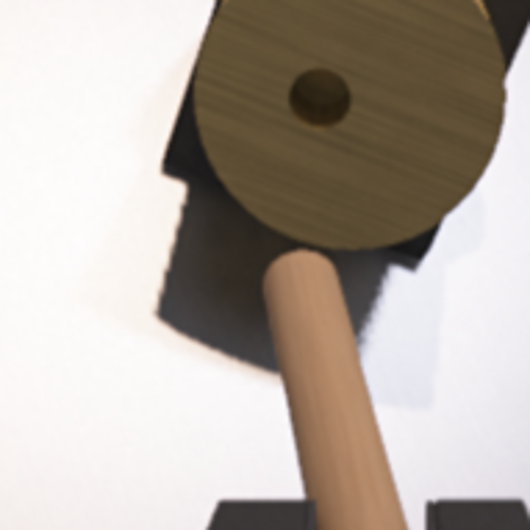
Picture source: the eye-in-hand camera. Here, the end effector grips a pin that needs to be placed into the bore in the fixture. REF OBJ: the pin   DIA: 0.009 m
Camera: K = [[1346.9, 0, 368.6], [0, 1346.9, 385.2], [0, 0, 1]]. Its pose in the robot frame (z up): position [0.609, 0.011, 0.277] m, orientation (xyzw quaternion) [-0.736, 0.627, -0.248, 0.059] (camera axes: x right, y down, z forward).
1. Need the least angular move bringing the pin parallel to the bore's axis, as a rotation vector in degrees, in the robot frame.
[-7, 6, -10]

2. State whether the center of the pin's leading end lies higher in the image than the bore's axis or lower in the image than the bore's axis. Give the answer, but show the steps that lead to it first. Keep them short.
Tip at [299, 278], bore at [319, 99]
Gap along the axis ≈ 79.2 mm
Pushed straight in, it lands at [320, 117]
Its miss has a component of 18.0 px down in the image
Scale that way ≈ 5.71 px/mm
Offset = 18.0 / 5.71 = 3.2 mm
So: Lower

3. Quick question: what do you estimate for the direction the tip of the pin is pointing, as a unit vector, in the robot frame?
[0.84, 0.09, -0.53]

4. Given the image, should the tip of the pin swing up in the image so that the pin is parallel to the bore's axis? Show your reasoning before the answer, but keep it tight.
Tip at [299, 278]
30 mm back along its center line: [333, 424]
If it were straight, that would be at [285, 384]
The difference has a component of 42.9 px down in the image
At about 8.81 px/mm, that's 42.9 / 8.81 = 4.9 mm
Its rear end leans asin(4.9 / 30) = 9° that way, so its tip points up in the image
So: No

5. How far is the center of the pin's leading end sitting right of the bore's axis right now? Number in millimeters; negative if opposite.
0.1

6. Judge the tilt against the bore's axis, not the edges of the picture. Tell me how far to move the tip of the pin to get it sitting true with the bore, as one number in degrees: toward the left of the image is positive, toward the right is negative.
-9°

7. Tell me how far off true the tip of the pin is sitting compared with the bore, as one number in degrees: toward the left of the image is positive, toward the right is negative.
9°

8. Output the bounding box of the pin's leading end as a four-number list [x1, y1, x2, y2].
[272, 255, 325, 301]

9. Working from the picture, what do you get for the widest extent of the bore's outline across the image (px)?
63 px

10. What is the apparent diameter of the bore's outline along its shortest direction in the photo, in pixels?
61 px

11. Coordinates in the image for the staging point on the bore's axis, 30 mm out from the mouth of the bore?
[313, 145]

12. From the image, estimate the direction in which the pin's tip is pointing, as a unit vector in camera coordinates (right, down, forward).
[-0.16, -0.56, 0.81]

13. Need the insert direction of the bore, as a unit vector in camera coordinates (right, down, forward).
[0.00, -0.43, 0.90]

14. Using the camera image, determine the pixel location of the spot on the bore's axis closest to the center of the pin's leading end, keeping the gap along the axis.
[298, 254]
